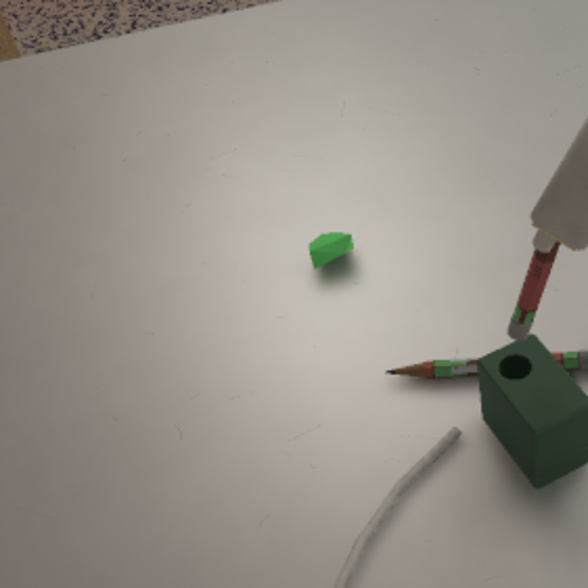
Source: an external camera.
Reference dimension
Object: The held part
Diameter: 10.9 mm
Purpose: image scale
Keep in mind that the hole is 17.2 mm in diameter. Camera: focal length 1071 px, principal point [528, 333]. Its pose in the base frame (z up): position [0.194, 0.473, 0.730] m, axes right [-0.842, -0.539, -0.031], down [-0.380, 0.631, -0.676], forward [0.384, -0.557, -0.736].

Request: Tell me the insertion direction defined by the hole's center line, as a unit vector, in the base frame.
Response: [0.00, 0.00, -1.00]

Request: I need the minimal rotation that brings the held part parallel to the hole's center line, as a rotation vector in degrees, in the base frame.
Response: [-10, 12, 0]

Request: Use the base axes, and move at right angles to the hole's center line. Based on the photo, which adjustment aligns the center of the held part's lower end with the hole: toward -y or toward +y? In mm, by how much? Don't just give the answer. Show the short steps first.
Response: Move to the right ≈ -2.1 mm, along [-0.81, -0.58, 0.00]
Move further from the camera ≈ 0.2 mm, along [0.58, -0.81, 0.00]
y: -2.1 × -0.58 + 0.2 × -0.81 = 1.1 mm
So: +y, 1.1 mm

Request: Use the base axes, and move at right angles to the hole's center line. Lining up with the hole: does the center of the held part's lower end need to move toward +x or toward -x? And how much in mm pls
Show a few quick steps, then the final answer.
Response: Move to the right ≈ -2.1 mm, along [-0.81, -0.58, 0.00]
Move further from the camera ≈ 0.2 mm, along [0.58, -0.81, 0.00]
x: -2.1 × -0.81 + 0.2 × 0.58 = 1.8 mm
So: +x, 1.8 mm

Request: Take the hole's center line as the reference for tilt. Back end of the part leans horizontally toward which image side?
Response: Right

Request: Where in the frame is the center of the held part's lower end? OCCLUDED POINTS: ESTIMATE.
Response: [517, 334]

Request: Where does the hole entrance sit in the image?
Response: [515, 366]

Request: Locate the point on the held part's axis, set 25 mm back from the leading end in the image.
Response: [529, 299]

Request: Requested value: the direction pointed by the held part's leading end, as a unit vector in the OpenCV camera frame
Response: [-0.24, 0.68, 0.69]

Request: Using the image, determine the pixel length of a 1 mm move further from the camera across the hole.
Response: 1.5

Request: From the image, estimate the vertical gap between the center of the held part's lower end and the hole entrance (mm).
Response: 25.1 mm

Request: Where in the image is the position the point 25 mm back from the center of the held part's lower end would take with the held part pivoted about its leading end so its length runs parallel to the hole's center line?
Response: [515, 299]

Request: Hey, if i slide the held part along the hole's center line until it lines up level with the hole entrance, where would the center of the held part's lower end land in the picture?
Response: [519, 367]
